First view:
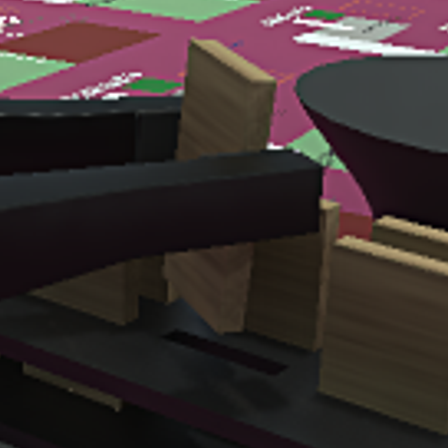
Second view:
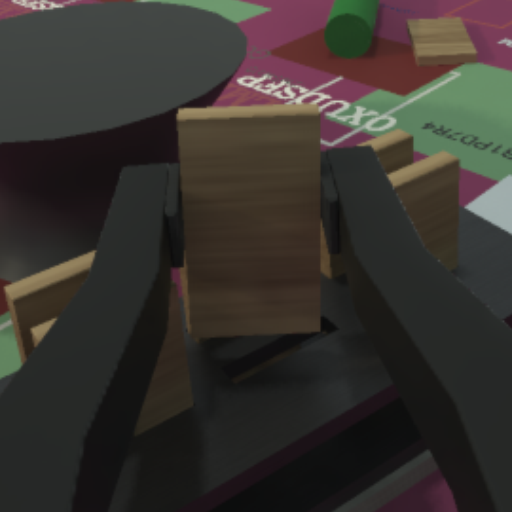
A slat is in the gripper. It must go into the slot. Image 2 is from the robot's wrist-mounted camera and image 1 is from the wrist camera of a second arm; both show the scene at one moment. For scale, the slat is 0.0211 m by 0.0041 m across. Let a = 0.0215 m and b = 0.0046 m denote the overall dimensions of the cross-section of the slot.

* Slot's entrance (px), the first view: (224, 351)
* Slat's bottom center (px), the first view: (200, 303)
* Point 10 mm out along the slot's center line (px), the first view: (227, 292)
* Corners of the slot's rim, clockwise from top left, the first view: (159, 337), (176, 328), (290, 366), (274, 376)
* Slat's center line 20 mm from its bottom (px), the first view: (216, 181)
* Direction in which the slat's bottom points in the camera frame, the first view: [-0.14, 0.90, 0.40]
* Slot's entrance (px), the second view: (281, 348)
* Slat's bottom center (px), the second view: (255, 328)
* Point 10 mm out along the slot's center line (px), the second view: (277, 300)
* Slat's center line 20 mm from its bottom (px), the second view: (252, 221)
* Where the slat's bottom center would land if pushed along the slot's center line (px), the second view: (258, 360)
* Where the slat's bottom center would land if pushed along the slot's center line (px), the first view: (198, 343)
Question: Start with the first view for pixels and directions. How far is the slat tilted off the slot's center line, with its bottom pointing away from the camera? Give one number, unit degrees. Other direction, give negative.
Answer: 1
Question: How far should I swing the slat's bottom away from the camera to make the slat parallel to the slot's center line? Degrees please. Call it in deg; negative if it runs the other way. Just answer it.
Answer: -1
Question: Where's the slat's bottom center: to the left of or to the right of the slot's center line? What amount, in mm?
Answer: 4.0 mm left
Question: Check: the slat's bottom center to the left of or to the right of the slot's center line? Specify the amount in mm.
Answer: 4.0 mm left
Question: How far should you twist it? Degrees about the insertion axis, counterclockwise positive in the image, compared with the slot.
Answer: +30
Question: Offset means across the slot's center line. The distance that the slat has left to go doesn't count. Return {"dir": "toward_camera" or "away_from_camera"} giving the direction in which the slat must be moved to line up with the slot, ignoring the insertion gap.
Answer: {"dir": "toward_camera"}
